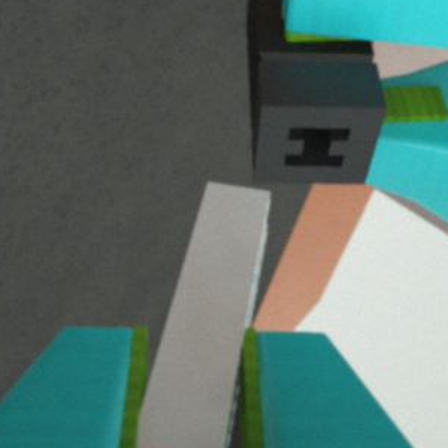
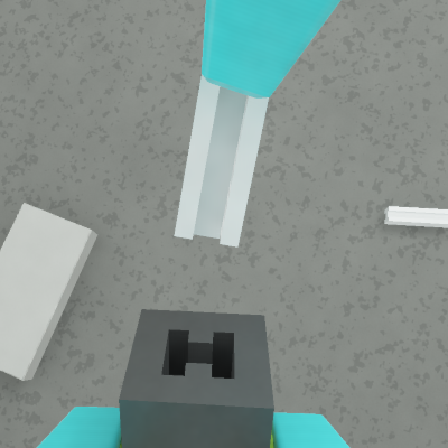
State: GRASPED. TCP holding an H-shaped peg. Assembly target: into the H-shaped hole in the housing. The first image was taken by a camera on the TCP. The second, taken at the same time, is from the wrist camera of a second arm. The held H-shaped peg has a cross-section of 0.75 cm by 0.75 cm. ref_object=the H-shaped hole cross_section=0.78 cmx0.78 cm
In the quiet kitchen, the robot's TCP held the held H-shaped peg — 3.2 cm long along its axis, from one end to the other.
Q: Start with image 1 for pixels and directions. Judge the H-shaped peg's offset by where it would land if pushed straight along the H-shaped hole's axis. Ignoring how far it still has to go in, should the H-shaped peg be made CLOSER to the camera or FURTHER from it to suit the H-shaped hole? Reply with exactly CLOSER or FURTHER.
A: FURTHER
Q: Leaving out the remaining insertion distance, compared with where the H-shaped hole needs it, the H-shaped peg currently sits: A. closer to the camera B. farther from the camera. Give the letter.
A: A
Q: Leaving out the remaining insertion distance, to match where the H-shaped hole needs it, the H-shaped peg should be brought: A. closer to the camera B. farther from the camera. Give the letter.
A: B
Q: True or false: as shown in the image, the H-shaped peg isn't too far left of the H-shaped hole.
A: False
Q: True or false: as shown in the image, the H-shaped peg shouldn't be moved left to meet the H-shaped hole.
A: True
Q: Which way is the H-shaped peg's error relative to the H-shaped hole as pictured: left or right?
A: Left
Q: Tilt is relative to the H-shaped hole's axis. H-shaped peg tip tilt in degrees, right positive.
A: 10.0
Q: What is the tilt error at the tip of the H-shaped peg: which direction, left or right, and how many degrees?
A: Right, 10.0°
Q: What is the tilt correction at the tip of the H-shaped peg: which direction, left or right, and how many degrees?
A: Left, 10.0°
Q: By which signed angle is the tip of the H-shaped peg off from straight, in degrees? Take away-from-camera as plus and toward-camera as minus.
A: +9.9°
